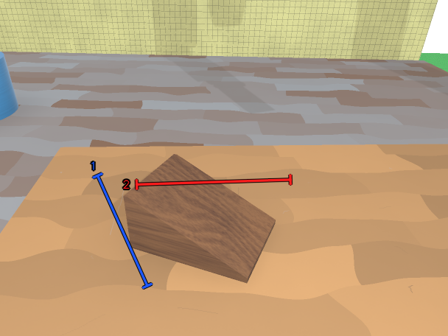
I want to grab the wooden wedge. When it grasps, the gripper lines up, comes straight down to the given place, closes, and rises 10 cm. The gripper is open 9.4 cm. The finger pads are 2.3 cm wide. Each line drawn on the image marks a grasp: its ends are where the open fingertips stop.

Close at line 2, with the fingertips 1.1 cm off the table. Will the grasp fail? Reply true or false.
true
